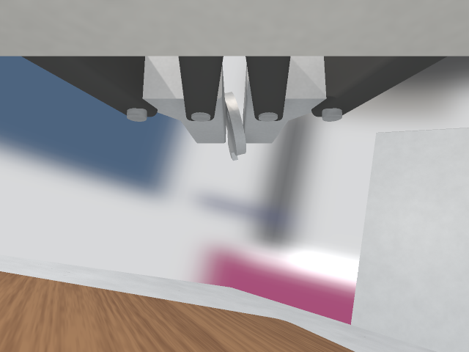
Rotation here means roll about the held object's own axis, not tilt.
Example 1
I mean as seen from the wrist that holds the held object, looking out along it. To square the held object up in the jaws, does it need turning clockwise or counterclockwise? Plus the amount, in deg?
Clockwise, 15 degrees
